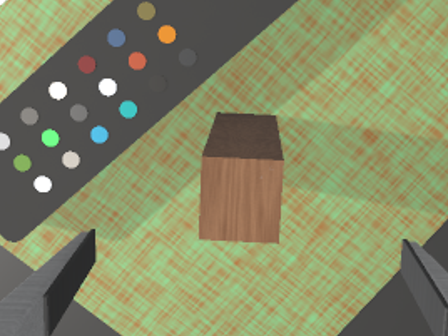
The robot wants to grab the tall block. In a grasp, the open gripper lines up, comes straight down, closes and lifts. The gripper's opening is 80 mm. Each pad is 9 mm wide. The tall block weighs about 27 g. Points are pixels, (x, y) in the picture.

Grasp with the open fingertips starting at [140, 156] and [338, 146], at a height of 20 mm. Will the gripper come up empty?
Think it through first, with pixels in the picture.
Way in: clear.
The fingers overlap it by 42 mm from their tips.
Width at the pads: 26 mm
Once gripped, the pads press on it about 5° from head-on.
Weight: about 27 g
Center of mass: [243, 167], 3 mm horizontally from the middle of where it's gripped
The pads can hold that.
Answer: No
